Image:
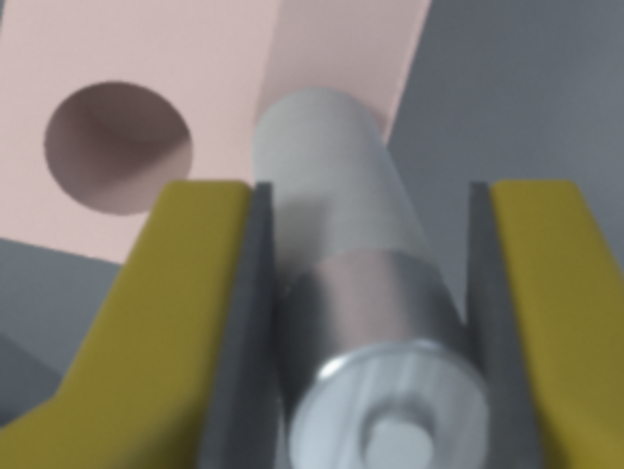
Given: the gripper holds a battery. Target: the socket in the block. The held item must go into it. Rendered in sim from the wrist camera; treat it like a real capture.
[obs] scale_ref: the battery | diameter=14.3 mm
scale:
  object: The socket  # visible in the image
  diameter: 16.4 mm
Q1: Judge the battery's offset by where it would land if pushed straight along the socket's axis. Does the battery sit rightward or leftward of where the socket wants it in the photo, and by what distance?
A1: Rightward, 21.0 mm

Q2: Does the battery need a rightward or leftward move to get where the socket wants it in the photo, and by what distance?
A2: Leftward, 21.0 mm

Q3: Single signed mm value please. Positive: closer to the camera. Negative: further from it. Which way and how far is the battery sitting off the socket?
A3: 5.7

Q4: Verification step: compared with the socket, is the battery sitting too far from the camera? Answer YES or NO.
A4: NO

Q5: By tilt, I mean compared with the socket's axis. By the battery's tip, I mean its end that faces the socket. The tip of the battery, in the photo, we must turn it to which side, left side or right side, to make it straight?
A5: right

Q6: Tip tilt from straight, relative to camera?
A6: 5° away from the camera.

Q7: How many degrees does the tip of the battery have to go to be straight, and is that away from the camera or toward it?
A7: 5°, toward the camera

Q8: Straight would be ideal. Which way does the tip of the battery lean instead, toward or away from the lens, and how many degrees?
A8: Away from the lens, 5°
